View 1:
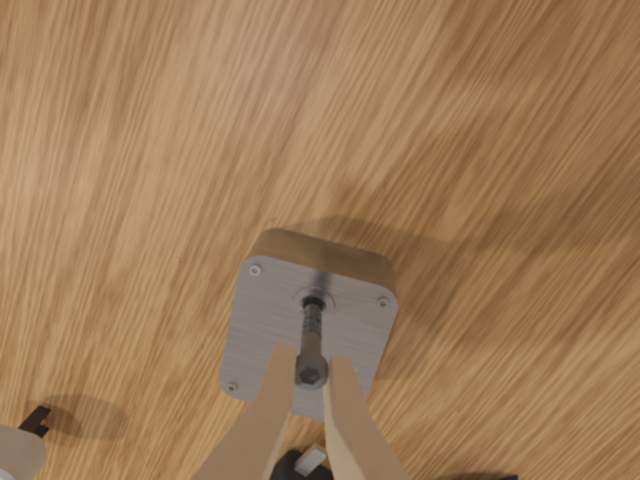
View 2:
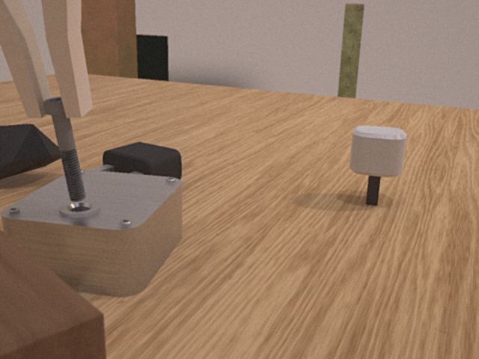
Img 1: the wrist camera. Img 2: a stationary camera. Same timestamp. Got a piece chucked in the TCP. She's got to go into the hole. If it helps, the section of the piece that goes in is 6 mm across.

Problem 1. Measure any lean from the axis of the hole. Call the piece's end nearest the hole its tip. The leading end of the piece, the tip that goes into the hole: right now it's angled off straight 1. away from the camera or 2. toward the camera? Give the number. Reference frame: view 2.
1
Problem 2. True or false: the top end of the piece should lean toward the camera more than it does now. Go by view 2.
False
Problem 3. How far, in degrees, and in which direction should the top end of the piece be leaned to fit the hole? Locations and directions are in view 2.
7° to the right
